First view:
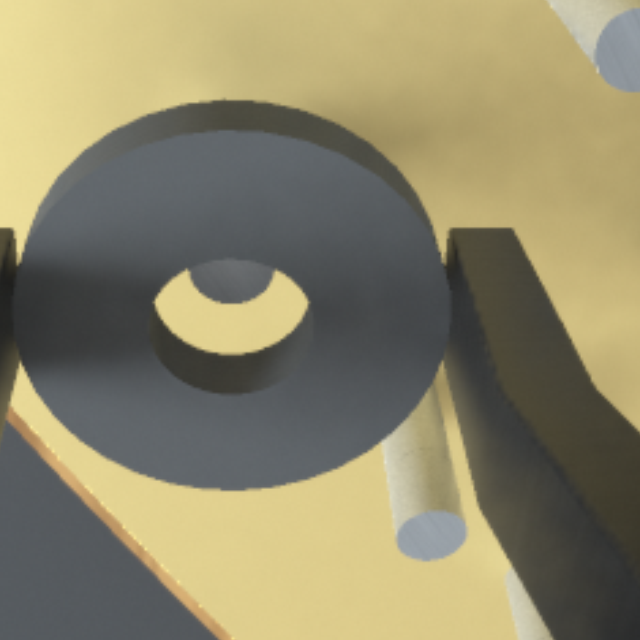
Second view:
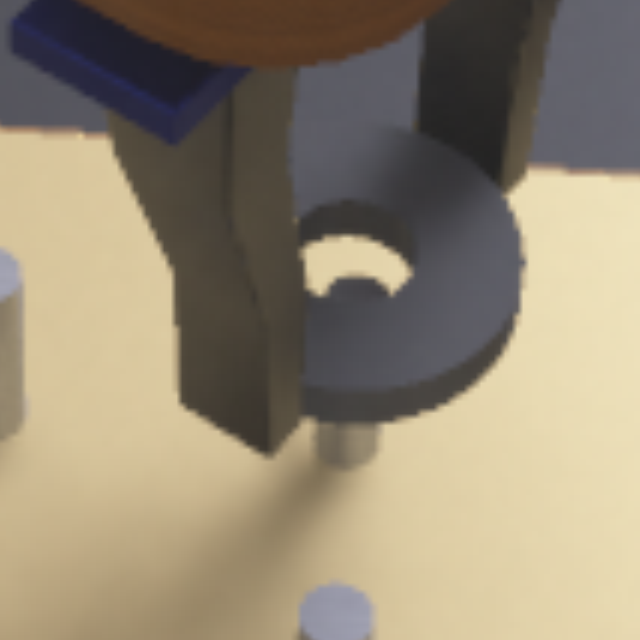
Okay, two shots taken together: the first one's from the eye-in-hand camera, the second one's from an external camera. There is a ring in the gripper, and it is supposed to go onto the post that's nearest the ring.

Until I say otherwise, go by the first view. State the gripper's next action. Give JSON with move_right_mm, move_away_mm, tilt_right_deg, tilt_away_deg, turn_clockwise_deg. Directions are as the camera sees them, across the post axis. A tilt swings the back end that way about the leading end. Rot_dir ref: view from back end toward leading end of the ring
{"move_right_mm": 0.0, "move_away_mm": -1.8, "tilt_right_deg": 0, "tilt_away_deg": 0, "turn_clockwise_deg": 0}
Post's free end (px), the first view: (231, 268)
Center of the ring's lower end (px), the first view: (231, 290)
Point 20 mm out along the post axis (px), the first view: (230, 369)
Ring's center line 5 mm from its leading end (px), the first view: (231, 314)
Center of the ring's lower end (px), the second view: (348, 286)
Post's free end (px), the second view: (357, 302)
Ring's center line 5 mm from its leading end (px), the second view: (350, 264)
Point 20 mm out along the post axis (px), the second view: (365, 210)
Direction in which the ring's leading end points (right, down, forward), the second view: [-0.04, 0.68, 0.73]
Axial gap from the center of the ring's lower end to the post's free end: 2.1 mm
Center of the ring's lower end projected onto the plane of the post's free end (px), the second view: (347, 296)
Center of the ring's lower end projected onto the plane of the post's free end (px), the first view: (231, 280)
